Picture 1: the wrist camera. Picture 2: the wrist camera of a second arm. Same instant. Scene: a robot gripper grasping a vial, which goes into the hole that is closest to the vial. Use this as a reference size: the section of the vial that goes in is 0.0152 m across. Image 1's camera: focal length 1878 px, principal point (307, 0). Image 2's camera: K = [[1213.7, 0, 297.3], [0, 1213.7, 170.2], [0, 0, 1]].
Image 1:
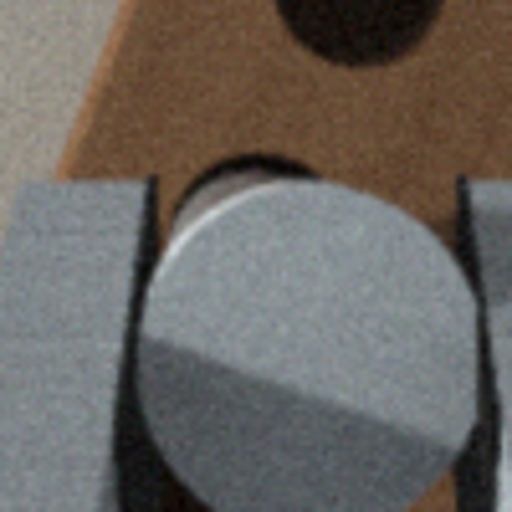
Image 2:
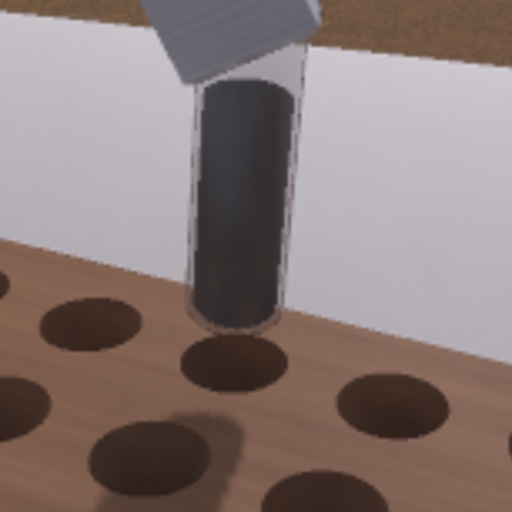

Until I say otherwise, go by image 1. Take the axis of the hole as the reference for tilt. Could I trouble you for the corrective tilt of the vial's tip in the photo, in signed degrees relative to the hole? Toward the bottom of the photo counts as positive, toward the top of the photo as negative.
-3°

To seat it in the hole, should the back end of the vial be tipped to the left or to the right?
left

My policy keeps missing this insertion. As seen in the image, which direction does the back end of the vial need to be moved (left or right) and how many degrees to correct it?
Left, 4 degrees
